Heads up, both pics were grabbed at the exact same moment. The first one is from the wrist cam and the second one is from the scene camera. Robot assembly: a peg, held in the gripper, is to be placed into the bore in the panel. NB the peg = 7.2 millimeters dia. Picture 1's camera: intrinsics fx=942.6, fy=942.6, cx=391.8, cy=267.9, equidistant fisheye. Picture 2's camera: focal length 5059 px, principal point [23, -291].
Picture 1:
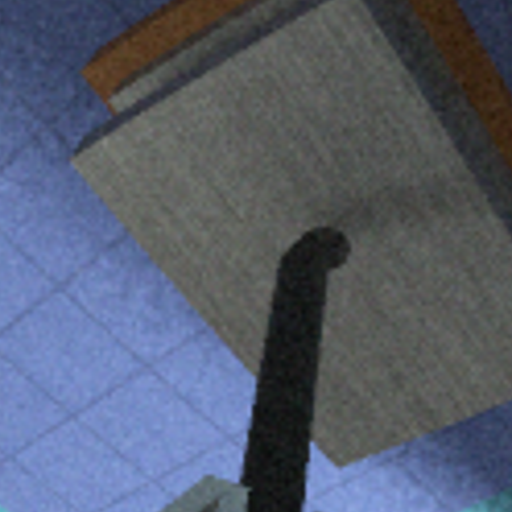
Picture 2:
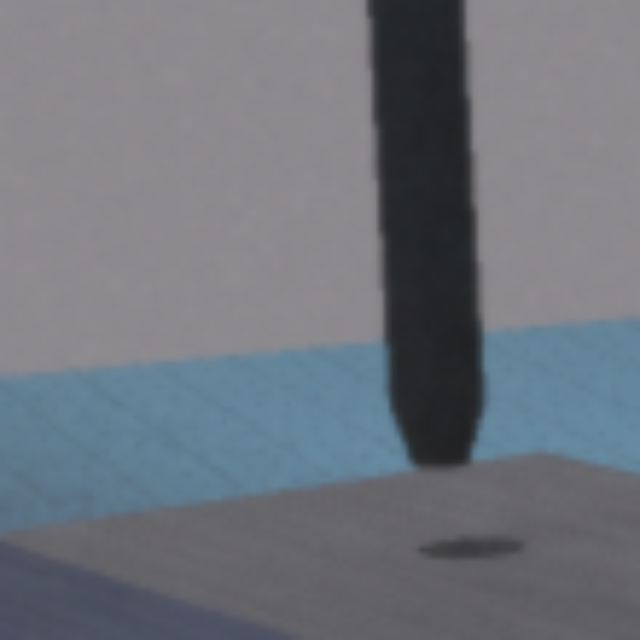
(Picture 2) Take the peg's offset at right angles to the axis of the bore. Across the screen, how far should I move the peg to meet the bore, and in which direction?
1.9 mm to the right
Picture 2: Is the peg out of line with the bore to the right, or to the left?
left
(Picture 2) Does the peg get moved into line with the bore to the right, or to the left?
right
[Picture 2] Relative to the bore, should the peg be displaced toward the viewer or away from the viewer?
Toward the viewer
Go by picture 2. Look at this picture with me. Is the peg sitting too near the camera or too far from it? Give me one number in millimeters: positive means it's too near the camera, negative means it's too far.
-3.5 mm
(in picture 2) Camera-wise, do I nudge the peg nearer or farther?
nearer
